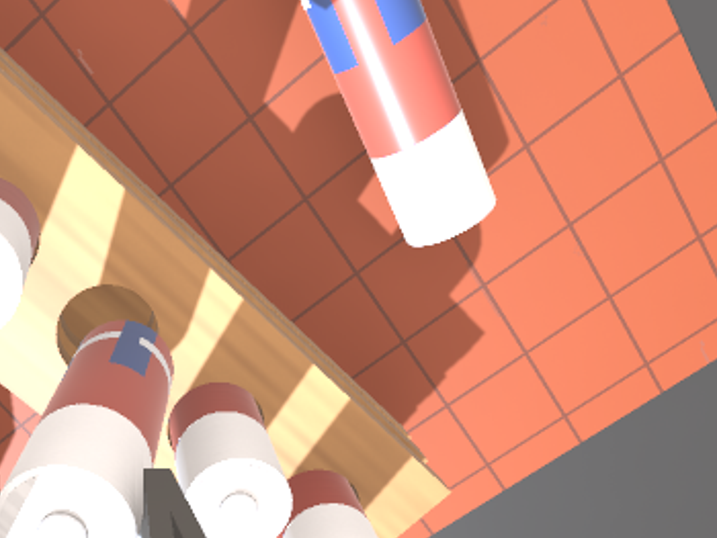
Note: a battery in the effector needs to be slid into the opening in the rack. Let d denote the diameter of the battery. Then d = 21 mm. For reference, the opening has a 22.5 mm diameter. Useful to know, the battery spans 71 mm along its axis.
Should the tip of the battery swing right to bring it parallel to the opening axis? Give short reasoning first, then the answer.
Tip at [124, 368]
50 mm back along its center line: [85, 472]
If it were straight, that would be at [130, 475]
The difference has a component of 44.7 px left
At about 6.21 px/mm, that's 44.7 / 6.21 = 7.2 mm
Its back end leans asin(7.2 / 50) = 8° that way, so its tip points right
Answer: no

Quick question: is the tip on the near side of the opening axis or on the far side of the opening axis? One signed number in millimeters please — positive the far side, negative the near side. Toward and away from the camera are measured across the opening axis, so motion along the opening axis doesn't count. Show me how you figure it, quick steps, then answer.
Tip at [124, 368], opening at [107, 335]
Gap along the axis ≈ 10.4 mm
Pushed straight in, it lands at [123, 352]
Its miss has a component of 17.2 px to the far side
Scale that way ≈ 4.41 px/mm
Offset = 17.2 / 4.41 = 3.9 mm
Answer: 3.9
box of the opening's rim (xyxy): [55, 284, 158, 384]
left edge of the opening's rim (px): [56, 338]
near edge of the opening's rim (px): [105, 284]
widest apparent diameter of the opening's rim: 103 px
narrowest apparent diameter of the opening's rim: 99 px
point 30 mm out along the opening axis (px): [108, 385]
